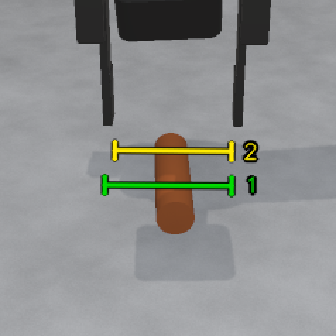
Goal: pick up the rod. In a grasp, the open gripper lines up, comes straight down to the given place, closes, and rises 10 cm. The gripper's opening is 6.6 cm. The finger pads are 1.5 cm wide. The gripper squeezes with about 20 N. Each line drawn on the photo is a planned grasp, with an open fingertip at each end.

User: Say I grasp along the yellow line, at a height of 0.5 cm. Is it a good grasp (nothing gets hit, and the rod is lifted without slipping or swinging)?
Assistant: Yes.
